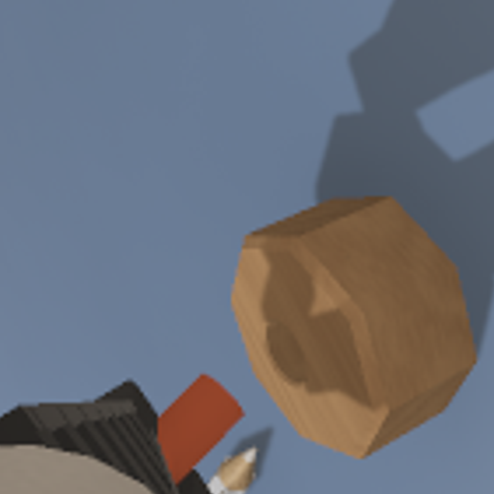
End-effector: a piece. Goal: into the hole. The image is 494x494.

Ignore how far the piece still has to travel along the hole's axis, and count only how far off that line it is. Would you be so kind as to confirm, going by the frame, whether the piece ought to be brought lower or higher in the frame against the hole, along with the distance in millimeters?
Higher, 1.5 mm
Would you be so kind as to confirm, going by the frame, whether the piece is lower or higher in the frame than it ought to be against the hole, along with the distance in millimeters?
Lower, 1.5 mm
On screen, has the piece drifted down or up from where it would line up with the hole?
Down
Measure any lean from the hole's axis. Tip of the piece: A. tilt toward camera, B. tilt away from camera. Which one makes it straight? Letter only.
B
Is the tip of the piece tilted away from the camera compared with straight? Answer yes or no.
no
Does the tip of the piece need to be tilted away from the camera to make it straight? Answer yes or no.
yes
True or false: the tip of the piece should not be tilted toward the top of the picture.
True
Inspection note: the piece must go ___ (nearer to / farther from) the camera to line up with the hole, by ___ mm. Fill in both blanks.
Nearer to, 3.4 mm
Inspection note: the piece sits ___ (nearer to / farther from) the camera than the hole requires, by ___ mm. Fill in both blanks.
Farther from, 3.4 mm
